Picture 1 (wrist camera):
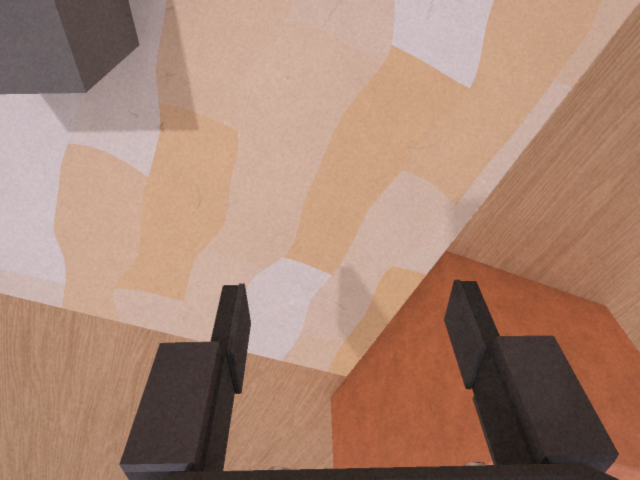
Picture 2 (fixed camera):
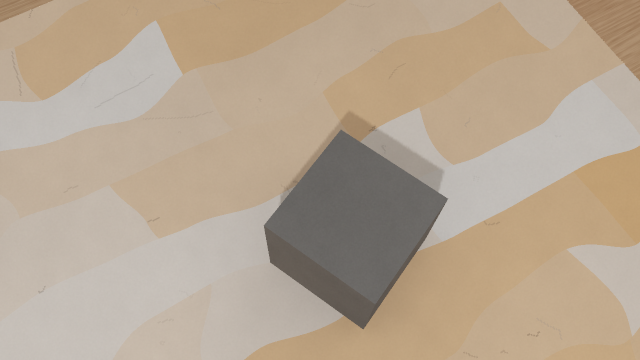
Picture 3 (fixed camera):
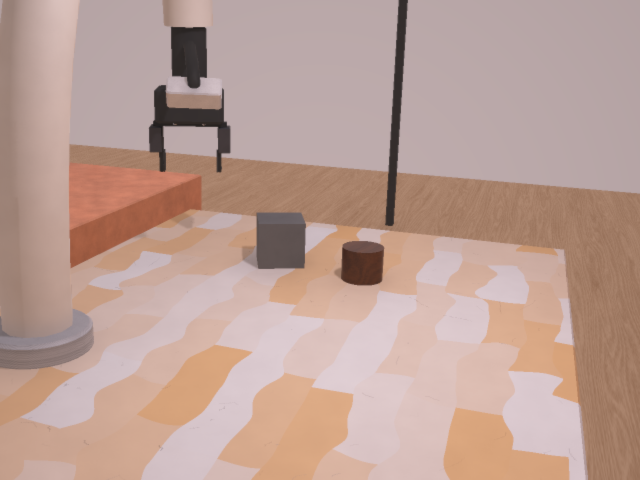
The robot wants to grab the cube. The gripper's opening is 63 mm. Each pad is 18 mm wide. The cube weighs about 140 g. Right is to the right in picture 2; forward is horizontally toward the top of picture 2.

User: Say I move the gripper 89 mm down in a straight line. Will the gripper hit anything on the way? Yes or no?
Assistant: No
